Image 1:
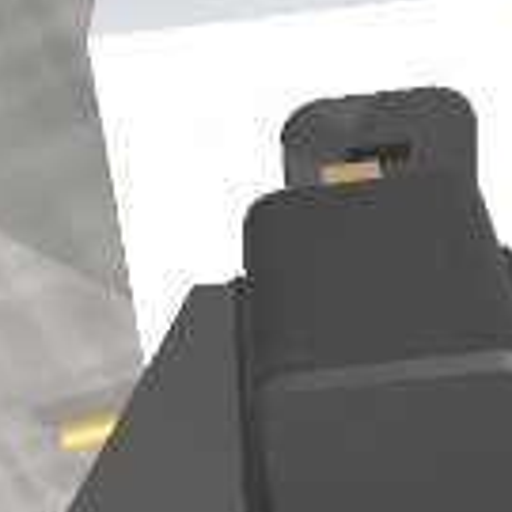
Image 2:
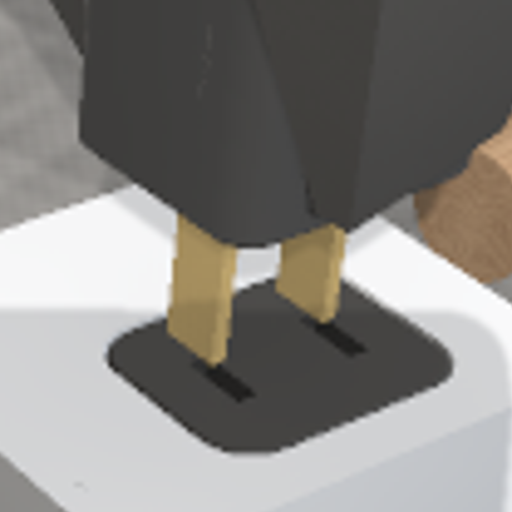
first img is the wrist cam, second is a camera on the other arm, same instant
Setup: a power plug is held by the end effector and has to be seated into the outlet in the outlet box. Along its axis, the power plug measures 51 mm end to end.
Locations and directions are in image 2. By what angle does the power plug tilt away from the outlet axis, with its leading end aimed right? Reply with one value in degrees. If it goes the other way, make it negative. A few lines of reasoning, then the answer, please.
Leading end at (250, 327)
20 mm back along its center line: (276, 124)
If it were straight, that would be at (272, 125)
The difference has a component of 3.8 px right
At about 12.02 px/mm, that's 3.8 / 12.02 = 0.3 mm
Its back end leans asin(0.3 / 20) = 1° that way, so its leading end points left
Answer: -1
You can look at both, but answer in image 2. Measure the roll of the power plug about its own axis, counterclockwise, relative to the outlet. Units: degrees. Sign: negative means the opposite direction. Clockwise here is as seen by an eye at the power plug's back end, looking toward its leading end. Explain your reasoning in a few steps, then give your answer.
Across its leading end, its midline runs from (188, 351) to (310, 304)
Matched to the outlet, that would run from (187, 351) to (311, 305)
So it's rolled about 1° counterclockwise
Answer: 1
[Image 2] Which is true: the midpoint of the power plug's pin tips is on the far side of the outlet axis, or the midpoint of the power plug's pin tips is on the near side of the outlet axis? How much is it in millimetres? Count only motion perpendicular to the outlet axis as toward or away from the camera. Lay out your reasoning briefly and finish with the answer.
Image 2: leading end at (250, 327), outlet at (278, 356)
Image 1: leading end at (353, 219), outlet at (380, 204)
Let g be the gap along the axis, d the offset away from image 2's camera, and s the offset to the right in image 2
s ≈ -2.7 mm
In image 2 it looks 2.2 mm out along the axis: 0.83 g + 0.55 d = 2.2
In image 1 it looks 0.9 mm out along the axis: 0.48 g - 0.68 d - 0.56 s = 0.9
Solving: g = 1.4 mm, d = 1.9 mm
Answer: far side, 1.9 mm
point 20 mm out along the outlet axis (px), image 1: (398, 296)
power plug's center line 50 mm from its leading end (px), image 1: (401, 494)
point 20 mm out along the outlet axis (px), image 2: (302, 155)
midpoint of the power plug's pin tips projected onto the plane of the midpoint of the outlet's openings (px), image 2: (249, 341)
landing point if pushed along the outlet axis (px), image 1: (352, 213)
